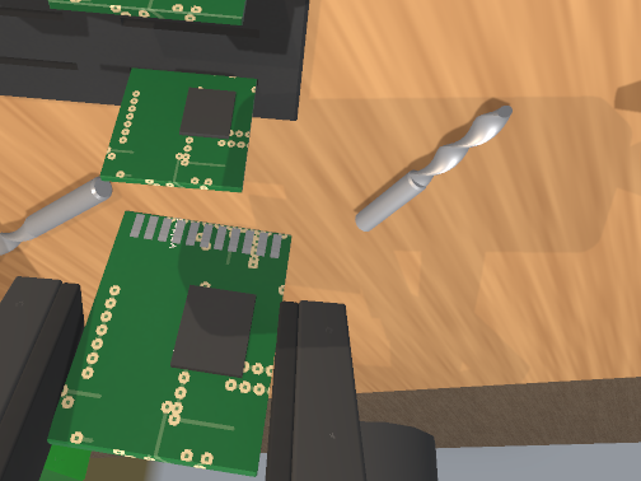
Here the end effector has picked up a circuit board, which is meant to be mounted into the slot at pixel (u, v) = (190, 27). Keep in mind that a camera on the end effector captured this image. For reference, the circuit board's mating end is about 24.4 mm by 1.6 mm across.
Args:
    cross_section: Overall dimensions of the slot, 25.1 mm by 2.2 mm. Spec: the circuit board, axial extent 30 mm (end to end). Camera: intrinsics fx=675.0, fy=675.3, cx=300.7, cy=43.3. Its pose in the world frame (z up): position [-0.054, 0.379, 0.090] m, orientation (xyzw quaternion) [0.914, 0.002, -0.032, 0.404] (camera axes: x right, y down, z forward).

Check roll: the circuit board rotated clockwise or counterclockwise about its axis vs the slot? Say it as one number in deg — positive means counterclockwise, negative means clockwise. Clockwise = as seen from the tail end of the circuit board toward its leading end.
0

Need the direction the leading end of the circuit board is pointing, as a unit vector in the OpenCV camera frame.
[0.12, -0.70, 0.70]

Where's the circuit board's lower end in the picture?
[208, 224]

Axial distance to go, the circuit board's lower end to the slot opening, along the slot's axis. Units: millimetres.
37.0 mm

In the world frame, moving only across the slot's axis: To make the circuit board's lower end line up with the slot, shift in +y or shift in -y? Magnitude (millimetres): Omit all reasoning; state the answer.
+y, 2.3 mm

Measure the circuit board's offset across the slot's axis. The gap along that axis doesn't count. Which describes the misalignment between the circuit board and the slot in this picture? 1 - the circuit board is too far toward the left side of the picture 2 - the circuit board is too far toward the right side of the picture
2

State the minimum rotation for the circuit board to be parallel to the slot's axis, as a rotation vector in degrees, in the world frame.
[3, 4, 0]

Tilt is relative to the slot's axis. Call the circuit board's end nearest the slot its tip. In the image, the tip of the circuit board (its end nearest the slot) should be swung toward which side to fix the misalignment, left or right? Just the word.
left

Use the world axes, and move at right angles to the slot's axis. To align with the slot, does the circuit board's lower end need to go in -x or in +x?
-x

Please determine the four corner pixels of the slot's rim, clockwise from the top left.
[120, 17], [259, 29], [259, 38], [121, 26]

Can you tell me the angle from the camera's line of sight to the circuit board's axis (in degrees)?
62°

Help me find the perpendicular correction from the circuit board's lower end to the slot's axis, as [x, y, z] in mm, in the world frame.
[-8.7, 2.3, 0.0]

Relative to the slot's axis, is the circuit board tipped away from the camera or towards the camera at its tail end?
towards

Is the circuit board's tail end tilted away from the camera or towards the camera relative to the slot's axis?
towards
